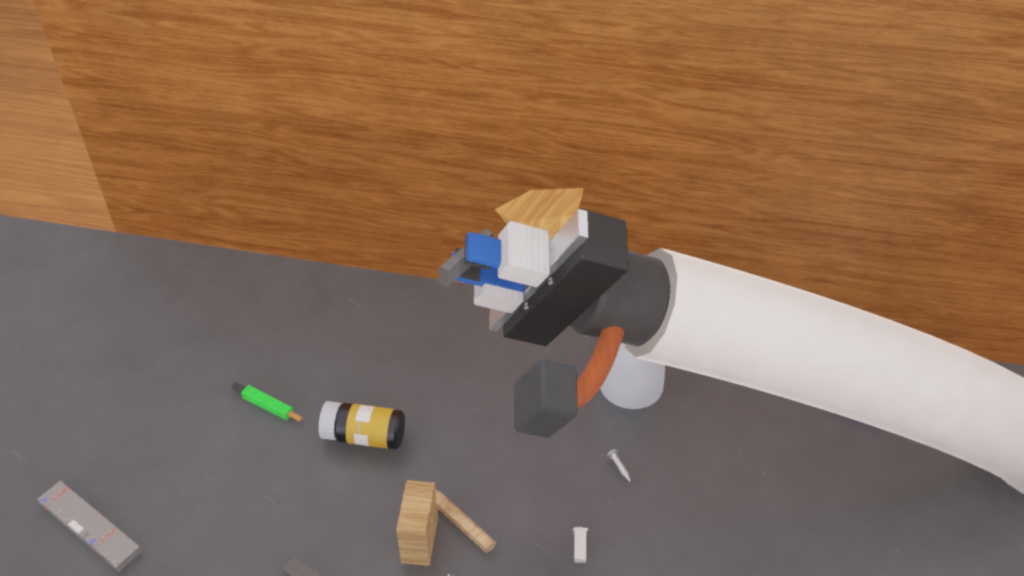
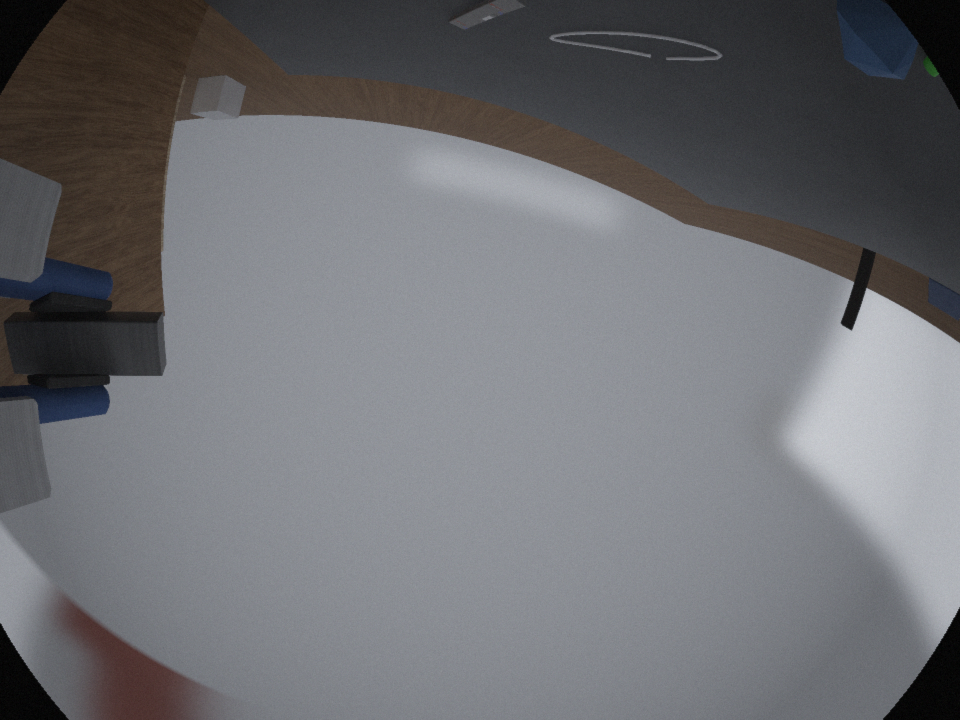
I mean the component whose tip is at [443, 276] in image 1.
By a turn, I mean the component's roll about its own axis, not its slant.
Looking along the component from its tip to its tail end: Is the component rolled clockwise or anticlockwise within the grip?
anticlockwise
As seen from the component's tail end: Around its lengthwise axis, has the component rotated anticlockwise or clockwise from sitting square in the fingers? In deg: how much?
clockwise, 28°
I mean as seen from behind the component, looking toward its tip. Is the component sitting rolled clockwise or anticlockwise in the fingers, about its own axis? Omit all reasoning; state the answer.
clockwise
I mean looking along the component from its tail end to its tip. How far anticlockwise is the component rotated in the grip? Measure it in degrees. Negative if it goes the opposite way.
-28
